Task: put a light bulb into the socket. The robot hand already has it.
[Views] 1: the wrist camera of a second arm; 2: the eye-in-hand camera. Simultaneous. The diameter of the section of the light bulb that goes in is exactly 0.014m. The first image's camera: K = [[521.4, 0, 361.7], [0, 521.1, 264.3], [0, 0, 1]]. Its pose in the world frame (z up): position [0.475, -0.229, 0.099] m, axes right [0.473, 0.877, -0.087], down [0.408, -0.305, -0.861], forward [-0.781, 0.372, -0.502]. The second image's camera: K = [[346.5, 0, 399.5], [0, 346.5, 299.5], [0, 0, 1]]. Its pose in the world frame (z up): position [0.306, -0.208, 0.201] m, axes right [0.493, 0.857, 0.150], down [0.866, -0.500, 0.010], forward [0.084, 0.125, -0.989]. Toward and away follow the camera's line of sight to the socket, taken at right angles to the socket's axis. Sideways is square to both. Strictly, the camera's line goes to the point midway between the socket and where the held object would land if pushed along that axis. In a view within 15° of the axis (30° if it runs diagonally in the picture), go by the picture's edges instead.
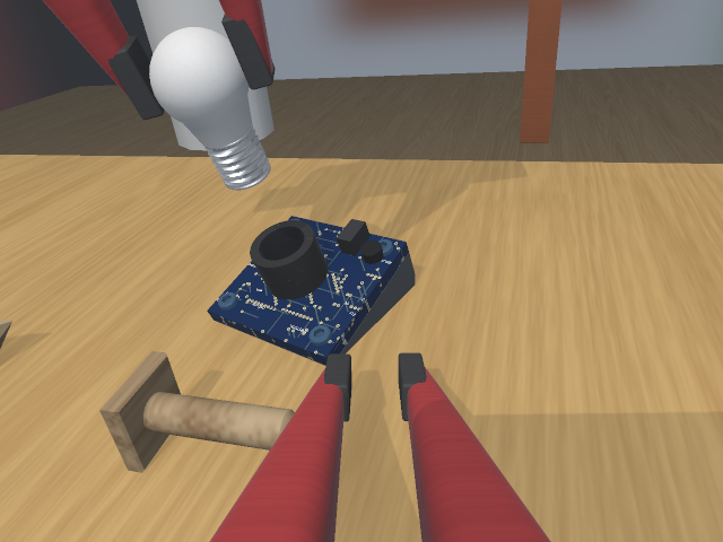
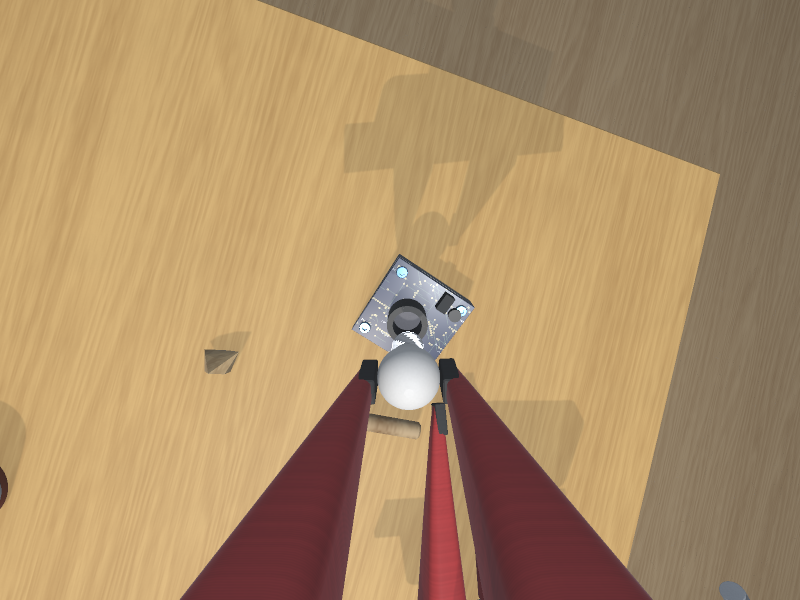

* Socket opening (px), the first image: (281, 242)
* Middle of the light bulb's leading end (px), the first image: (248, 175)
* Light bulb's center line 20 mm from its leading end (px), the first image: (216, 111)
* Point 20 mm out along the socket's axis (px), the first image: (256, 192)
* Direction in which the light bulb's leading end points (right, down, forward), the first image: [0.25, 0.68, 0.69]
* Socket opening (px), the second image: (407, 325)
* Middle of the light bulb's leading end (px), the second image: (407, 345)
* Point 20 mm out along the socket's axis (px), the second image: (407, 340)
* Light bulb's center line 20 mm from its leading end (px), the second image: (408, 366)
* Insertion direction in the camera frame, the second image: [0.02, -0.26, 0.97]
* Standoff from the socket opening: 26.1 mm
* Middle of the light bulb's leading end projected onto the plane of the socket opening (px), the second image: (407, 325)
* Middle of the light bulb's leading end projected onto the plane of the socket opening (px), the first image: (281, 243)
